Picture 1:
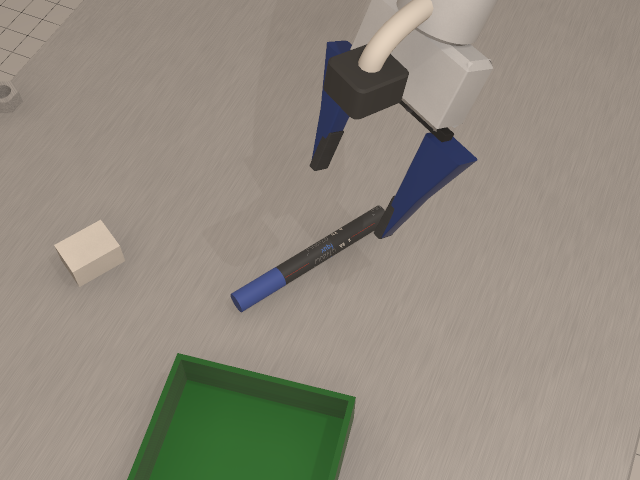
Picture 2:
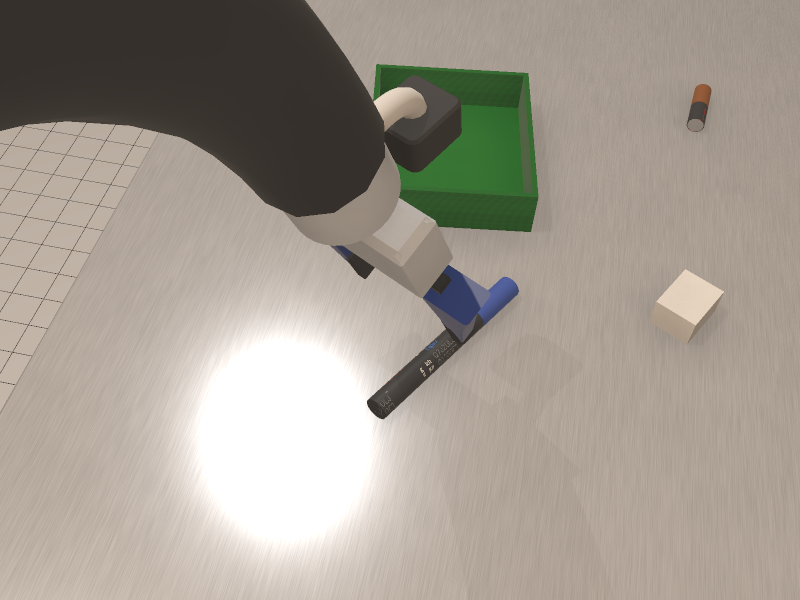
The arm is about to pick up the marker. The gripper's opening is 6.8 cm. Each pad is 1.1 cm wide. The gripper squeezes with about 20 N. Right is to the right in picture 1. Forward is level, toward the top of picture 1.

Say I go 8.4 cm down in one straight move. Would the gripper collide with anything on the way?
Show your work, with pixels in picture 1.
Path of the gripper's tip: (349, 199) to (346, 262)
Height above the table: 7.1 cm to -1.3 cm
After 6.9 cm, a finger hits the table at (384, 284).
Answer: Yes
